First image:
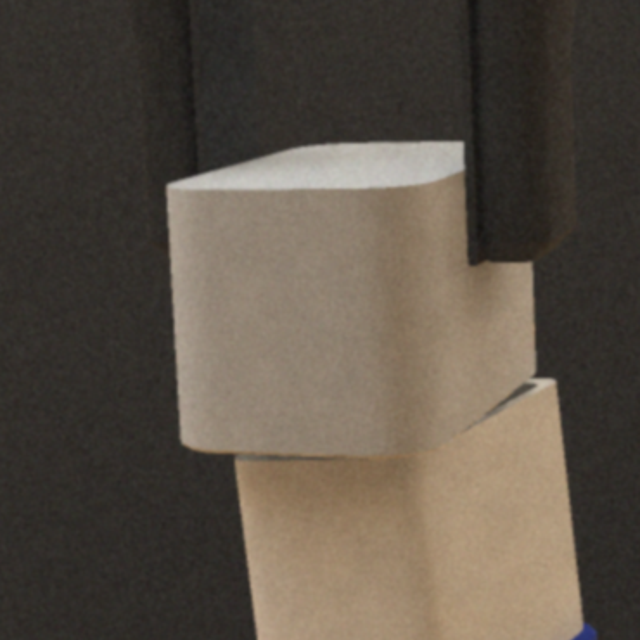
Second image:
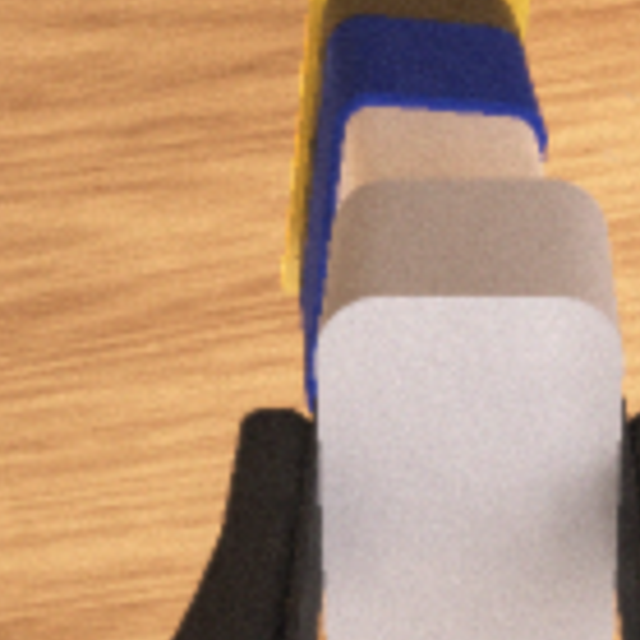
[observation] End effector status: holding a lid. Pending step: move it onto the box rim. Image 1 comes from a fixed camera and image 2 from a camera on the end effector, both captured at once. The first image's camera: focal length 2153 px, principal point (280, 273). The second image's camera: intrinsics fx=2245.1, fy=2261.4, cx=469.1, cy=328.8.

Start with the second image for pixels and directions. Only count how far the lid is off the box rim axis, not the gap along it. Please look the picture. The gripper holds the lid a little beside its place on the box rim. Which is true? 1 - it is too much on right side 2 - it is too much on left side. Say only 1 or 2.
1

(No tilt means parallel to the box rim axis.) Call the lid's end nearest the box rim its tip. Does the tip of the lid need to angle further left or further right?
Further left

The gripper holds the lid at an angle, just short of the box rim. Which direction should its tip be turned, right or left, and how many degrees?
Left, 5 degrees

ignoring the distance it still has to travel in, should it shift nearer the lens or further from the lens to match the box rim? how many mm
further from the lens, 2.0 mm

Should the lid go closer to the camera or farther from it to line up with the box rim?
Farther

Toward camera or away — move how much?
2.0 mm away from the camera.

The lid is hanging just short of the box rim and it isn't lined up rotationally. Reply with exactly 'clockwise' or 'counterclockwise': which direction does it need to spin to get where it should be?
clockwise
